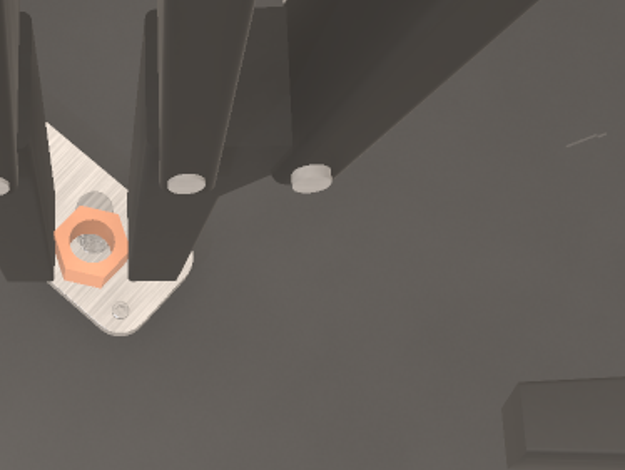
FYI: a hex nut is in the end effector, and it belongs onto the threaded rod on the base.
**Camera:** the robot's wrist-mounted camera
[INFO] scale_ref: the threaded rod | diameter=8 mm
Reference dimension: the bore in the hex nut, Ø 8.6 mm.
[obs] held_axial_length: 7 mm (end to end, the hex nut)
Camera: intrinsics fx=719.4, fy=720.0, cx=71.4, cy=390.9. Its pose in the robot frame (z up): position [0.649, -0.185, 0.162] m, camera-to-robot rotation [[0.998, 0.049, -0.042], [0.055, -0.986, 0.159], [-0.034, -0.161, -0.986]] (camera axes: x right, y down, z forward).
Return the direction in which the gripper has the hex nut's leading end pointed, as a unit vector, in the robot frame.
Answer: [-0.09, -0.02, -1.00]
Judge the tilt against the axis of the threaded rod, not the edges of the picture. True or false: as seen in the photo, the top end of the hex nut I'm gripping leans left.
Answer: False
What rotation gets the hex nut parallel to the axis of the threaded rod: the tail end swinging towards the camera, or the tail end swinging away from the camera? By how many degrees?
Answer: 1 deg towards
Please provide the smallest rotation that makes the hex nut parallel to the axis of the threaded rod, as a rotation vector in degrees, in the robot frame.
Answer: [1, -5, 0]
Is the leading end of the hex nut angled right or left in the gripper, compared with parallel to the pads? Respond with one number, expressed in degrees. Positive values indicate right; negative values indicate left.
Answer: -5
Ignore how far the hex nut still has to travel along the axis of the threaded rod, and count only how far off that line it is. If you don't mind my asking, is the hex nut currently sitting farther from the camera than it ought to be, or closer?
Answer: closer
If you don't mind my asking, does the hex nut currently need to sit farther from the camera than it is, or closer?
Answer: farther
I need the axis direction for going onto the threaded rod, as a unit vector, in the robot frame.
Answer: [0.00, 0.00, -1.00]
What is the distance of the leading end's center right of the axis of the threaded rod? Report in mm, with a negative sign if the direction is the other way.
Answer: -1.2
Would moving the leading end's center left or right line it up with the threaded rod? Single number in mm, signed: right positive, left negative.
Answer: 1.2
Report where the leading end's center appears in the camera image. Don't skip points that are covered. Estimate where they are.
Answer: [89, 254]
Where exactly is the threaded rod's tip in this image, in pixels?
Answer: [94, 208]
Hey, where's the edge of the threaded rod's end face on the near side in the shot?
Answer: [94, 226]
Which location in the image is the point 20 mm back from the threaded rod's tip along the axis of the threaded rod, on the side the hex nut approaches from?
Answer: [94, 162]
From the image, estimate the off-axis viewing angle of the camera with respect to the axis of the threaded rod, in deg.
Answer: 23
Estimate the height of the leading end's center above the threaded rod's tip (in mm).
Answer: 6.4
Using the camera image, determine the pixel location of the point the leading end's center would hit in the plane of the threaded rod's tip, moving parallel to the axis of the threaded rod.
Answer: [89, 265]
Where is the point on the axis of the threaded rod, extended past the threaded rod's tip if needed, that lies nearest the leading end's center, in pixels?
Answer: [94, 195]
